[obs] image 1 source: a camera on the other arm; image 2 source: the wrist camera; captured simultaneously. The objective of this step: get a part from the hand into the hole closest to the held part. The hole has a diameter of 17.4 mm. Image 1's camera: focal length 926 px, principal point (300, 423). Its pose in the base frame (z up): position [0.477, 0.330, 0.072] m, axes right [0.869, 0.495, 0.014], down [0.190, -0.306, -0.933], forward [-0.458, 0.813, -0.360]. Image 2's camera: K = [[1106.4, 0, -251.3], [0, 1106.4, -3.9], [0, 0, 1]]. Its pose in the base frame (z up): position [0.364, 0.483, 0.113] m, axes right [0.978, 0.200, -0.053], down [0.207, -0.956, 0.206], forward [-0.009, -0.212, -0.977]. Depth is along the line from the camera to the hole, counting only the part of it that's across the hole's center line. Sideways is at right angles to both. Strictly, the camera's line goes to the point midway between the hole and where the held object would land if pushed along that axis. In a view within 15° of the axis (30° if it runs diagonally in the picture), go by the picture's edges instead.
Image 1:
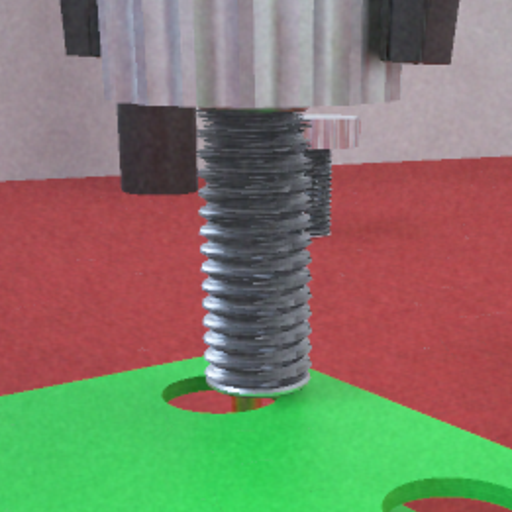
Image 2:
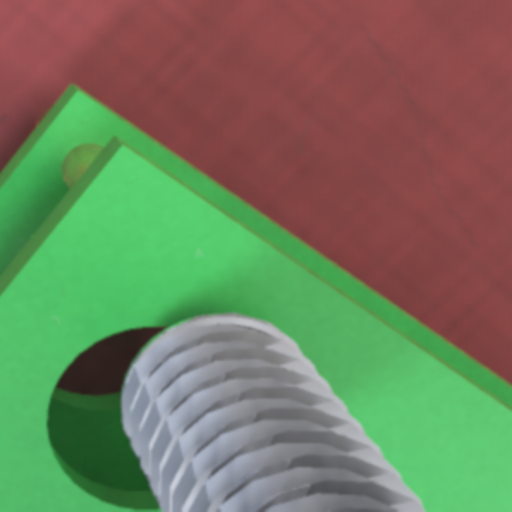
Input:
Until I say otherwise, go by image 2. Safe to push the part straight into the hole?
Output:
No. Move the part 5.6 mm left. Then slide it straight in.

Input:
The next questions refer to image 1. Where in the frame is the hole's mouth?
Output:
(221, 392)

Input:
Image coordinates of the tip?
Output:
(258, 381)

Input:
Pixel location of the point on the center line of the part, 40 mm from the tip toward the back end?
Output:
(253, 93)

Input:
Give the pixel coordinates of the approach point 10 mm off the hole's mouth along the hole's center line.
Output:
(220, 326)

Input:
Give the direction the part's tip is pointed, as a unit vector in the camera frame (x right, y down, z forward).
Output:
[0.00, 0.93, 0.38]

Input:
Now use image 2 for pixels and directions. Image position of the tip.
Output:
(214, 395)

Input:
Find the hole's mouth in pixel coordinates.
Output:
(150, 419)

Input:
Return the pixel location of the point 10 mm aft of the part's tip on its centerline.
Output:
(262, 473)

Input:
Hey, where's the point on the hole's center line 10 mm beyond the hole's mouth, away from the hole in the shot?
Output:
(190, 496)

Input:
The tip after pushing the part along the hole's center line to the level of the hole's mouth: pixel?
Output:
(208, 386)

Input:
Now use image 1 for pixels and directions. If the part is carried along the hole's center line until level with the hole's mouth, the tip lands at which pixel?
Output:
(258, 389)

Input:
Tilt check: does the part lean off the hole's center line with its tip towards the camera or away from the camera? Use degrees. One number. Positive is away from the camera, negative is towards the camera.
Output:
1
